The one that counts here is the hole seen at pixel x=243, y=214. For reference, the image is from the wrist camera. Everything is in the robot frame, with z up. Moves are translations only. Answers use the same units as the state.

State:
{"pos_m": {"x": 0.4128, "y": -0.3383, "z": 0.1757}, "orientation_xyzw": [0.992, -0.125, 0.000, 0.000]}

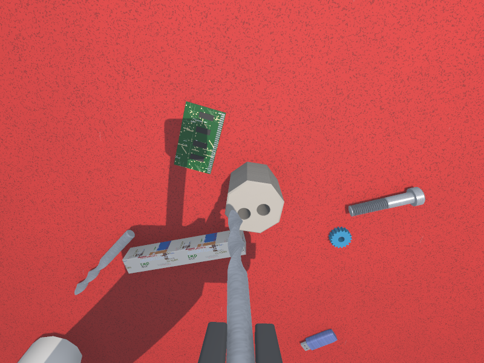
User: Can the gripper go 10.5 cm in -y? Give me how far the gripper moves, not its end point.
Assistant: {"x": 0.0000, "y": -0.1050, "z": 0.0000}
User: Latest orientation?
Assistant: [0.992, -0.125, 0.000, 0.000]
